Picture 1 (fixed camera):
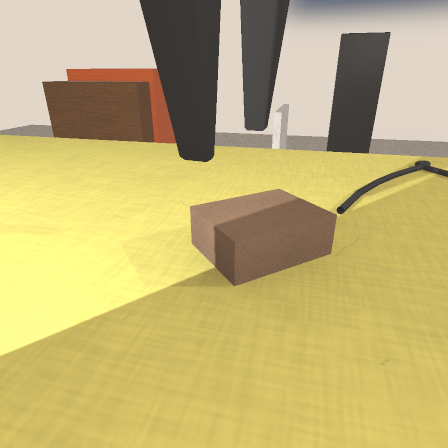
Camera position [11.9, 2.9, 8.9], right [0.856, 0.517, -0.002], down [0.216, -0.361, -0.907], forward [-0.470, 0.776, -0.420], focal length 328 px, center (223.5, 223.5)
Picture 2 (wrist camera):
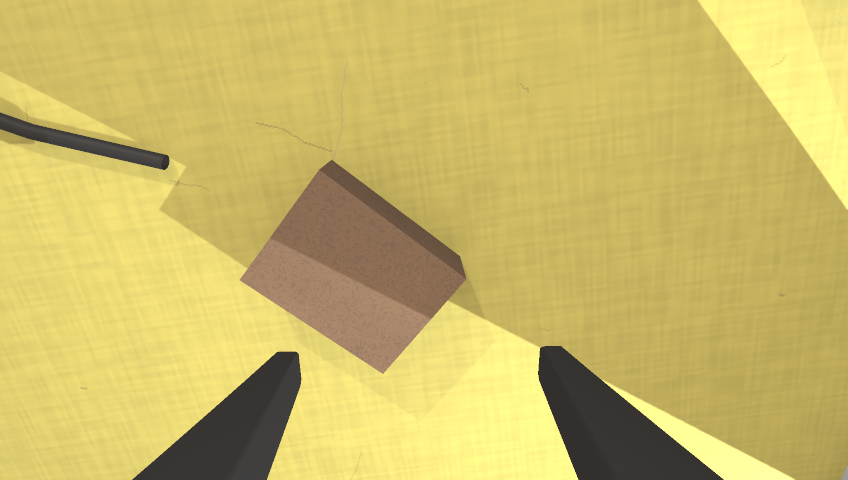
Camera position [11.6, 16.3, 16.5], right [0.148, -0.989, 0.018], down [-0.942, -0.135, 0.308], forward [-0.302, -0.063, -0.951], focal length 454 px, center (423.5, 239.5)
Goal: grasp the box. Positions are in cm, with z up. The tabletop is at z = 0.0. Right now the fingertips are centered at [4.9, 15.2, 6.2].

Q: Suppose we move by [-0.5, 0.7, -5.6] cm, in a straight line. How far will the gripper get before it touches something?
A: About 4.0 cm
